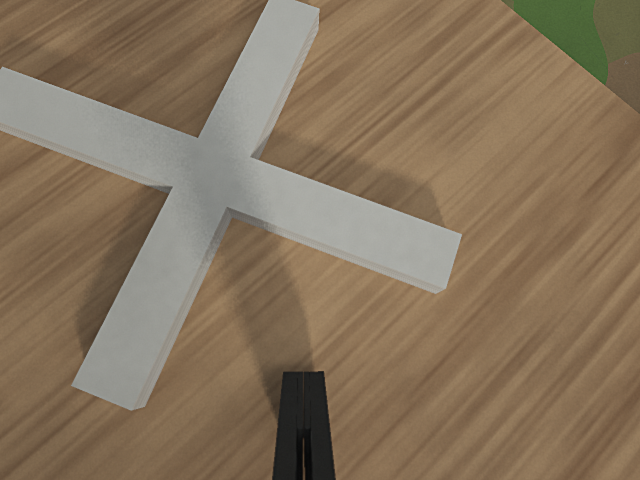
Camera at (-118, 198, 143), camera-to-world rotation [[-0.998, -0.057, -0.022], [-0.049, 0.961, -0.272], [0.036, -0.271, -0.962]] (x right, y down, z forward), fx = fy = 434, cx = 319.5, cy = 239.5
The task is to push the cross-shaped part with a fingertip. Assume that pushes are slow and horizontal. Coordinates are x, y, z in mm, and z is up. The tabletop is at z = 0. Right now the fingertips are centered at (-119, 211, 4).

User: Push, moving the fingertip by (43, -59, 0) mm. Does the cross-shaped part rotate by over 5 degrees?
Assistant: Yes.

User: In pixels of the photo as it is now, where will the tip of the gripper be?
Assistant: (185, 211)

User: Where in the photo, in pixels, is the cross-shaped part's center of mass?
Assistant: (215, 178)

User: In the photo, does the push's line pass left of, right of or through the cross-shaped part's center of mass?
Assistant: Left of it
